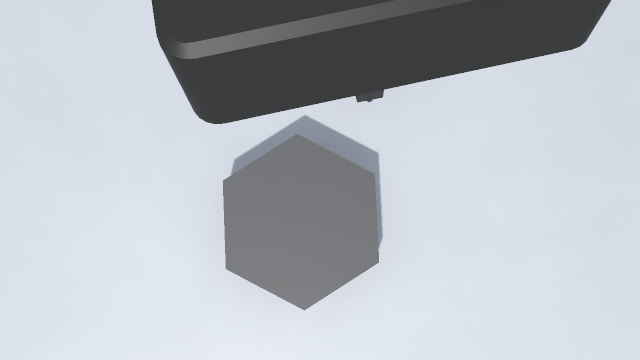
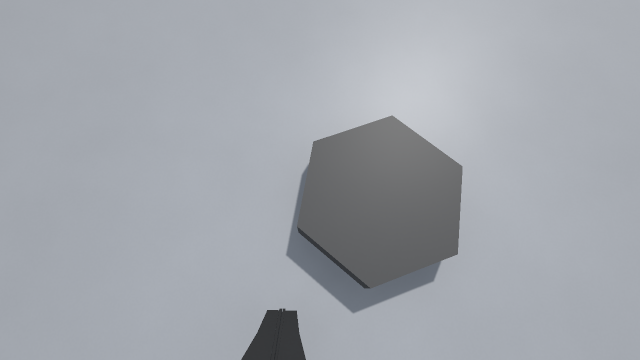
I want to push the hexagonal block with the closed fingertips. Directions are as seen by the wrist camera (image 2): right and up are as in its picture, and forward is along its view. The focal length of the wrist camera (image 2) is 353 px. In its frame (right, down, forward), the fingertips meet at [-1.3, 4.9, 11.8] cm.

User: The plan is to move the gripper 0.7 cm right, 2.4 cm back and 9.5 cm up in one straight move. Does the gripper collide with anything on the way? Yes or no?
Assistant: No
